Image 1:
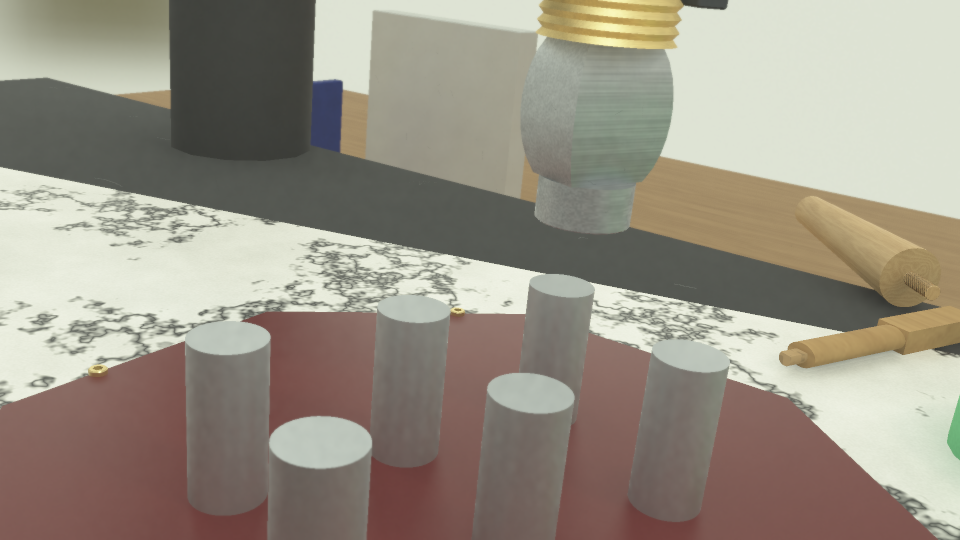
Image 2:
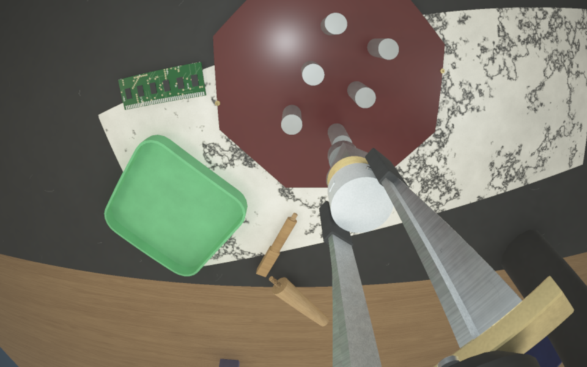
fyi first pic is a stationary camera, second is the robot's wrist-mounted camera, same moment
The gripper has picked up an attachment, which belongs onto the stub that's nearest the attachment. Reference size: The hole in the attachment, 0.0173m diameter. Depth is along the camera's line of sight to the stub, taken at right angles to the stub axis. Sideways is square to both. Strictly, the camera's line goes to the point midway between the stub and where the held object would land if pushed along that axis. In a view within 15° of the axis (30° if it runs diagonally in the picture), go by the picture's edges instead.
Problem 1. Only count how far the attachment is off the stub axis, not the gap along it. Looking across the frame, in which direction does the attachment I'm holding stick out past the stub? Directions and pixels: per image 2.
To the left.
